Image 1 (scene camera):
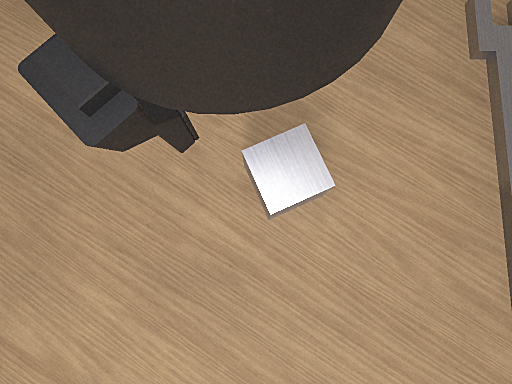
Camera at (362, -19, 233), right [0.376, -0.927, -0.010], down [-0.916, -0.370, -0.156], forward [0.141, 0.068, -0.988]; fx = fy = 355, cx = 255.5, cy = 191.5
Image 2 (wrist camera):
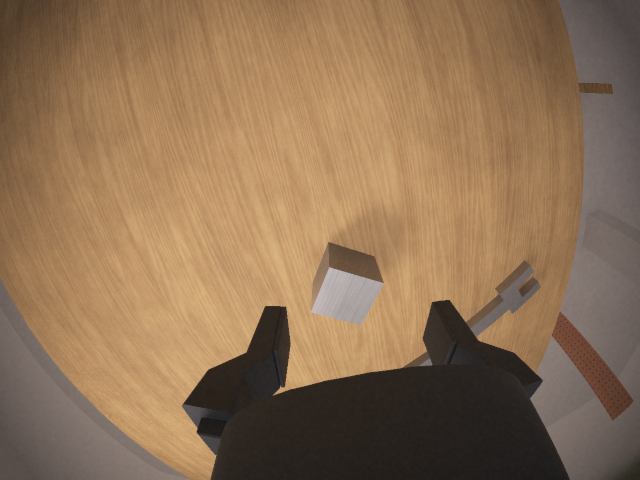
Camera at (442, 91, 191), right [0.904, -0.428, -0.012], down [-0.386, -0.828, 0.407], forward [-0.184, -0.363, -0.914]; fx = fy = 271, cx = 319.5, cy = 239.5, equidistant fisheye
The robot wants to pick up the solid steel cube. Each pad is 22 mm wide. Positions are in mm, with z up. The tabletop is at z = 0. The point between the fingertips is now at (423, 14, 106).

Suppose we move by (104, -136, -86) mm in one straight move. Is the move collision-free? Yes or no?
Yes

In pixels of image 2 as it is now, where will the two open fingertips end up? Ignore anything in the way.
(470, 318) and (517, 311)

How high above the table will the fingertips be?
20 mm

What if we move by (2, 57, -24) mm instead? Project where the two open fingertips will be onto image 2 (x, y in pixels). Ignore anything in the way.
(236, 190) and (378, 187)

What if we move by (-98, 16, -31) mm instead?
(154, 314) and (237, 321)
